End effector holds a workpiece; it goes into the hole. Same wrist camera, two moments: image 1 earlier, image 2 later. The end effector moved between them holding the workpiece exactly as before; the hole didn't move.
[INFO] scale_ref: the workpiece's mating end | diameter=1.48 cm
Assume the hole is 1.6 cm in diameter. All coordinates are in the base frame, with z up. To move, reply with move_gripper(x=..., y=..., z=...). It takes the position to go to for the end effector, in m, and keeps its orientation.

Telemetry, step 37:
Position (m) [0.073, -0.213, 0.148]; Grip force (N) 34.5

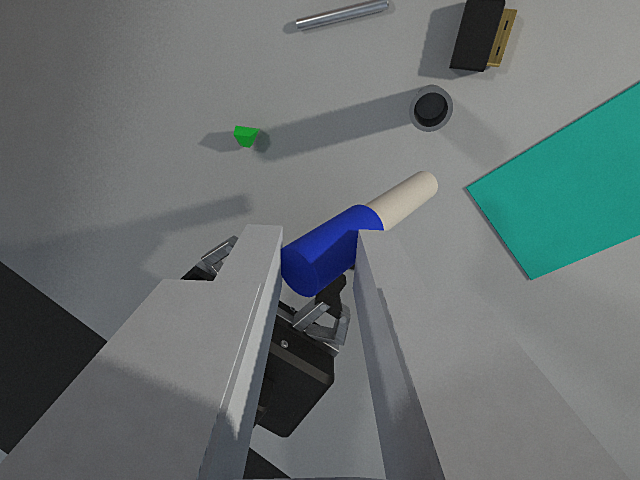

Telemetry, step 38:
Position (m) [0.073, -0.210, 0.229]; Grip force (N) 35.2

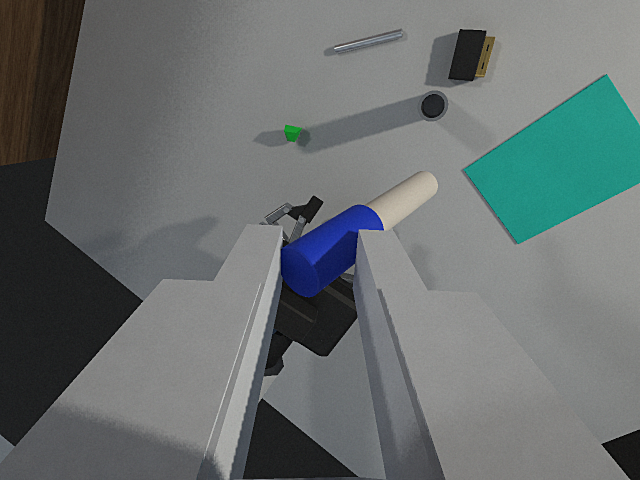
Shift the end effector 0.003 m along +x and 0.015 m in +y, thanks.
move_gripper(x=0.076, y=-0.195, z=0.229)
